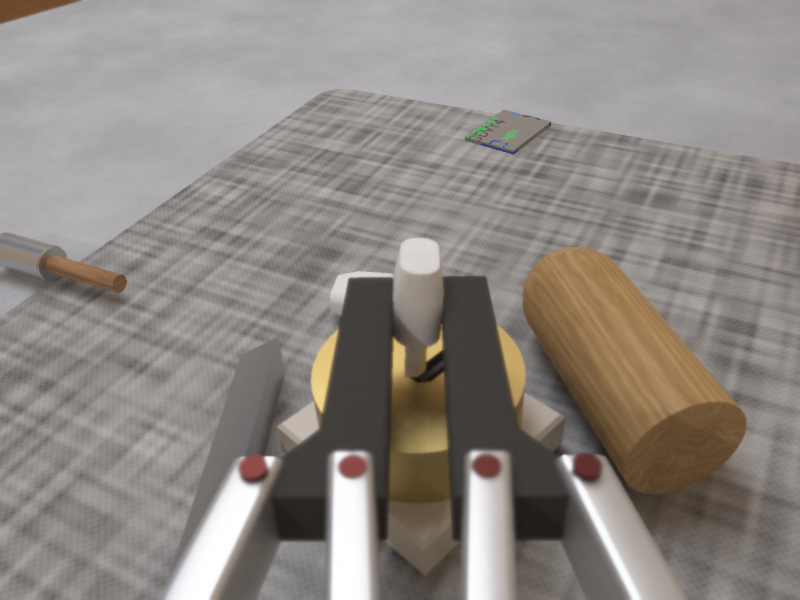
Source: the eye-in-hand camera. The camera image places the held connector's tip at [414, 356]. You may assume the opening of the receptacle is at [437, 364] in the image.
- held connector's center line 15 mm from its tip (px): [417, 301]
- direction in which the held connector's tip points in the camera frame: [-0.03, 0.81, 0.58]
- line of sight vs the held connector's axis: 50°
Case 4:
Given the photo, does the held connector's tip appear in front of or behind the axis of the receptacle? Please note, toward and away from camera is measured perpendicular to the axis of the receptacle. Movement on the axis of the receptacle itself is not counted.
in front
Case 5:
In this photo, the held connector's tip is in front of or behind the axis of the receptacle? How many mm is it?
2.5 mm in front
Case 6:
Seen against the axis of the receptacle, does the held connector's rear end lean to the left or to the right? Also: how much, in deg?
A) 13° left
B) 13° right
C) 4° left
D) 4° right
D
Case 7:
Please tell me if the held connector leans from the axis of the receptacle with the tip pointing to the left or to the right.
left
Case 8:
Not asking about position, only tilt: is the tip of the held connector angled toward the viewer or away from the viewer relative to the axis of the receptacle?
toward
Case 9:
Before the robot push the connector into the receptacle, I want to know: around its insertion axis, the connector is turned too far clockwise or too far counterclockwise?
Too far counterclockwise
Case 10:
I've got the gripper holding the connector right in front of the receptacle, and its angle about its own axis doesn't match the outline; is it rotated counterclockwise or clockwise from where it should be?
It's rotated 44° counterclockwise from where it should be.
